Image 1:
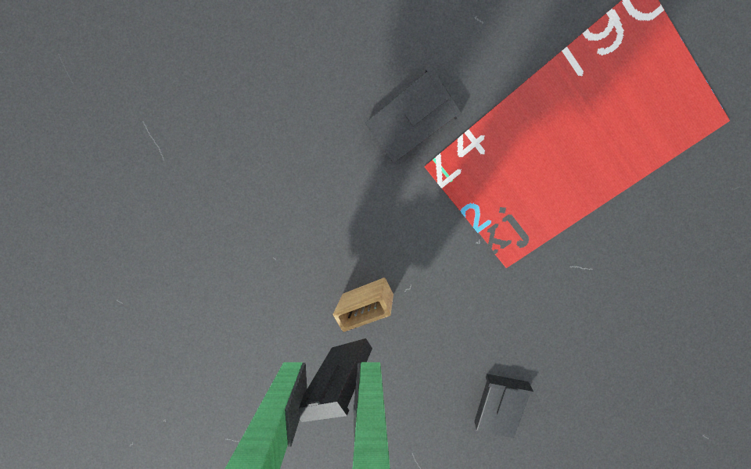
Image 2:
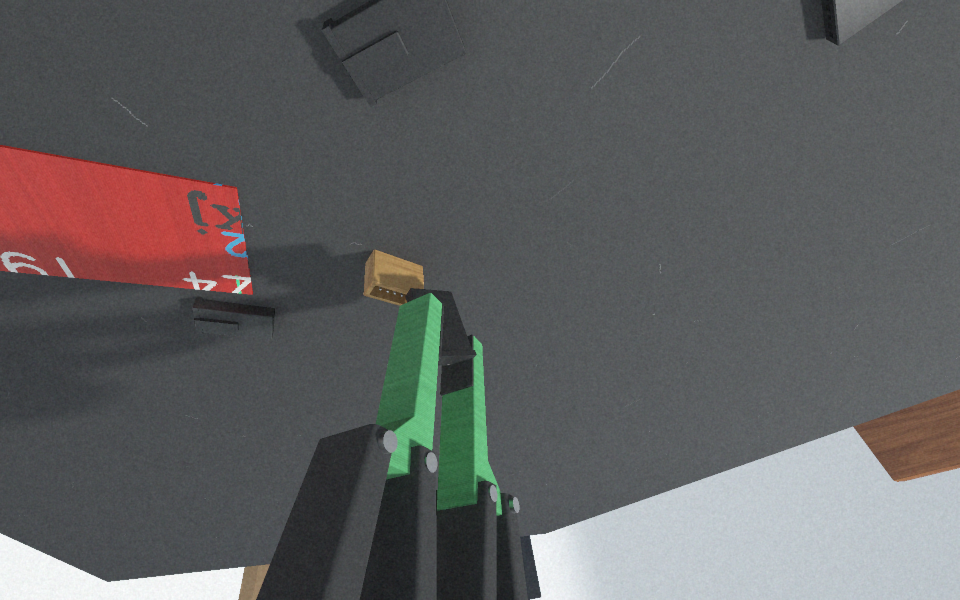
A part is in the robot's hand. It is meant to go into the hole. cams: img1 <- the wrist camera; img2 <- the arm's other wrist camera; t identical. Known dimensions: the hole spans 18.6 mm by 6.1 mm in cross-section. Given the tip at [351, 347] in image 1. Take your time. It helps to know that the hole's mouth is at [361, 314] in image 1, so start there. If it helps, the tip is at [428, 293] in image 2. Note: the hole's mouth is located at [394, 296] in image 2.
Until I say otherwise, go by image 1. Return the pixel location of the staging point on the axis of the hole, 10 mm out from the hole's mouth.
[356, 329]
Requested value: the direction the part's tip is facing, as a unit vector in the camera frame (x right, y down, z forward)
[0.29, -0.39, 0.87]
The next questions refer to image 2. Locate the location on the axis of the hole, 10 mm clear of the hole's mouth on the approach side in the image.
[394, 317]
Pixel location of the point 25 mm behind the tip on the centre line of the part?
[446, 349]
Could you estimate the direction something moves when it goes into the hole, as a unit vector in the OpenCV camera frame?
[-0.14, -0.78, 0.60]
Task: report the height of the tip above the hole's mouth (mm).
3.2 mm
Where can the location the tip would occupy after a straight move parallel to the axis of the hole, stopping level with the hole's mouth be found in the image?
[428, 287]
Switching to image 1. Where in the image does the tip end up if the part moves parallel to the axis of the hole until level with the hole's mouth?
[353, 342]
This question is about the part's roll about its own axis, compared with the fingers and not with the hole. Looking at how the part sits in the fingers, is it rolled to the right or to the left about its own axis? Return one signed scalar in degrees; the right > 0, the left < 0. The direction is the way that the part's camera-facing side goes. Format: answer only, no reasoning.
-31
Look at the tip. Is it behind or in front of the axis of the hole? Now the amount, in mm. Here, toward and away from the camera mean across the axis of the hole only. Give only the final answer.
Behind, 13.9 mm
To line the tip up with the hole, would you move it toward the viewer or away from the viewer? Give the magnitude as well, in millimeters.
Toward, 13.9 mm
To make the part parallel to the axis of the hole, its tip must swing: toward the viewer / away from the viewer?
Away
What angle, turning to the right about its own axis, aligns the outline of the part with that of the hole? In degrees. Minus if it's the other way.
4
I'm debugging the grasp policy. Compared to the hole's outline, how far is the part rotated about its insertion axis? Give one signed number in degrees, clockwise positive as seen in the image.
-4°
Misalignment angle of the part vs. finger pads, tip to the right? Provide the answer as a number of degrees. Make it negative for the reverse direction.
17
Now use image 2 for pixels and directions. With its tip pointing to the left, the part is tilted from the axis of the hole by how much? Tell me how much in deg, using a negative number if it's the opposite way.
11
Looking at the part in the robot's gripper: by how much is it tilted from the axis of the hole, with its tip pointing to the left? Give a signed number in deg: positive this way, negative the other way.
11
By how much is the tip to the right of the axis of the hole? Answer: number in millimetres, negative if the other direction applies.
13.0
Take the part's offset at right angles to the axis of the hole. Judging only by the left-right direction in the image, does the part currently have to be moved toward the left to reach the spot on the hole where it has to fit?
Yes
